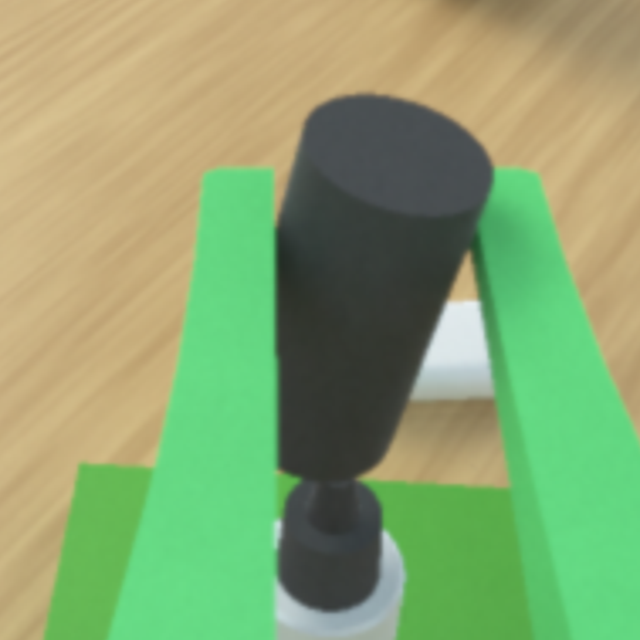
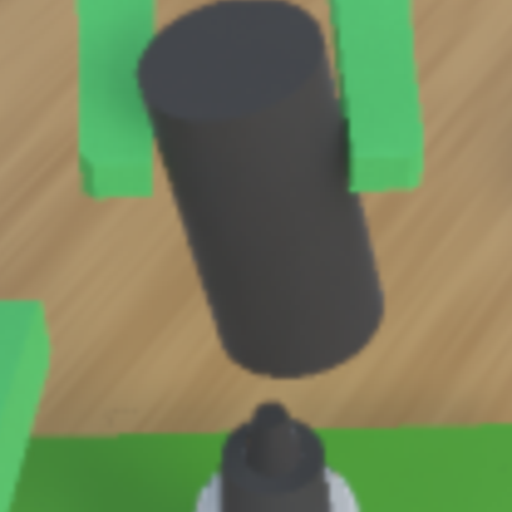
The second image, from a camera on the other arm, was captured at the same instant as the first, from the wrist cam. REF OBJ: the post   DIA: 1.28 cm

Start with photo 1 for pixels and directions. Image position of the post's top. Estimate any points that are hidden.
x=337, y=474

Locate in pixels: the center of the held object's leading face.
x=310, y=416

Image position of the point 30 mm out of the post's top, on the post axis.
x=357, y=274

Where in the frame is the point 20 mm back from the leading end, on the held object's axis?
x=357, y=276

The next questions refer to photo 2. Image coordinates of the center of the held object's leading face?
x=301, y=316

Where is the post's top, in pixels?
x=270, y=414

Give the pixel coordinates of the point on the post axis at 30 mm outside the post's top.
x=260, y=208

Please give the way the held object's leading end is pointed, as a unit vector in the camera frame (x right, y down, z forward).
[0.11, 0.69, 0.72]

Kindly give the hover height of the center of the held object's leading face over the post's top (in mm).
12

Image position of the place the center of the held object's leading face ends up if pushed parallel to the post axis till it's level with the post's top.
x=303, y=394

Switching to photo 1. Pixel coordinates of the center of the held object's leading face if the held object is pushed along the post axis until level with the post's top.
x=304, y=491

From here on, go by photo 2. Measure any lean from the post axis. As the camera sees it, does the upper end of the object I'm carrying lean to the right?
No

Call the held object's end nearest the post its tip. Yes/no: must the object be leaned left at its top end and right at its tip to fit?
no

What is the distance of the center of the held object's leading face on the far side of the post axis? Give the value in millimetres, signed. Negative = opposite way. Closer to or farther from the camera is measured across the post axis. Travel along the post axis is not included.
3

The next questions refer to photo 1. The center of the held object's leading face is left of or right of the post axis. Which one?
Left

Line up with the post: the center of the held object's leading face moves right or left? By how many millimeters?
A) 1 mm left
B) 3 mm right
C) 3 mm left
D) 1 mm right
B
